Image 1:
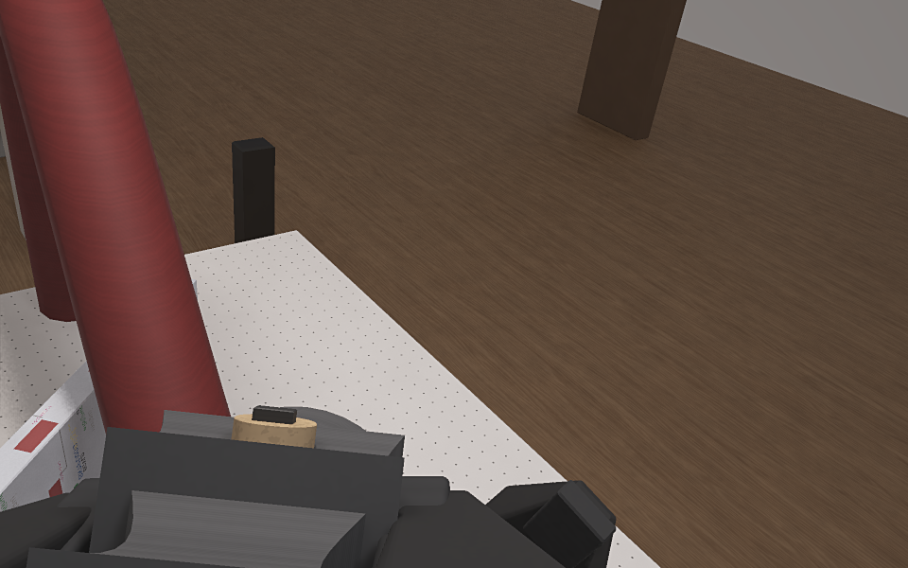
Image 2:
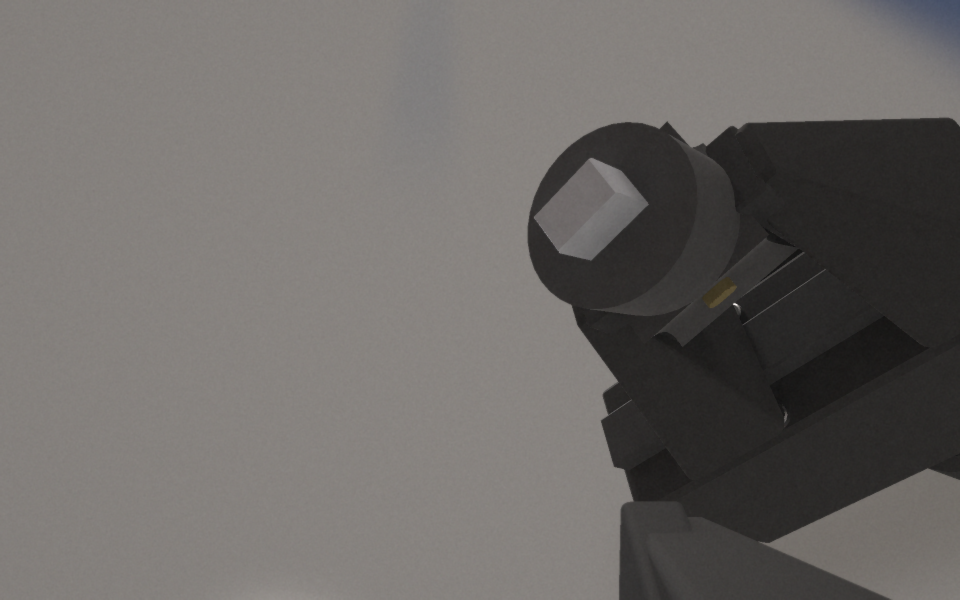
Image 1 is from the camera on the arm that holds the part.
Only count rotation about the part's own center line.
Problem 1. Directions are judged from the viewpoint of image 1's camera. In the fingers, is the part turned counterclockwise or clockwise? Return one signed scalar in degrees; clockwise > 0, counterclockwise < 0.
7
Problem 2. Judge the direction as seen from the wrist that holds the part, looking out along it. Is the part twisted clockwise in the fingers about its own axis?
yes
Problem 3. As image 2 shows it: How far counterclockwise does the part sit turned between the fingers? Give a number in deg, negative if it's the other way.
7
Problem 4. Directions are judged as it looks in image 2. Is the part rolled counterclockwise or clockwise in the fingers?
counterclockwise
